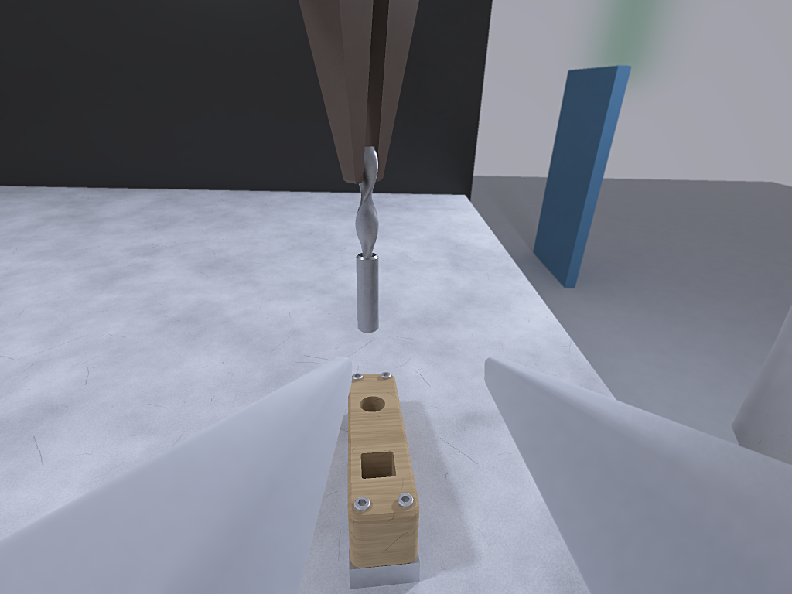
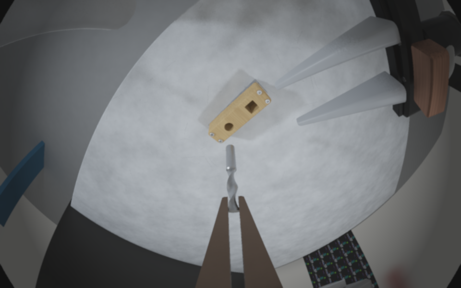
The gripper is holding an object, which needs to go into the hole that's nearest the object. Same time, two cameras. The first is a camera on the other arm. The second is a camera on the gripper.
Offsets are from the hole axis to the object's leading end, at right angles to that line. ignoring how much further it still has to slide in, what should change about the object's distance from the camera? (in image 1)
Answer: make it closer
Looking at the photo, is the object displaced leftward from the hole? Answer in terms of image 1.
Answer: Yes
